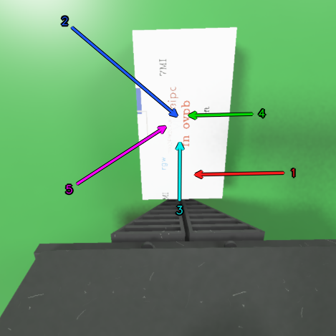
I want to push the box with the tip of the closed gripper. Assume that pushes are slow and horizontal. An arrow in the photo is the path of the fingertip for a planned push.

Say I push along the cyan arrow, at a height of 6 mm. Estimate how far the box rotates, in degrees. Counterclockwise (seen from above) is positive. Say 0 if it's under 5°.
0
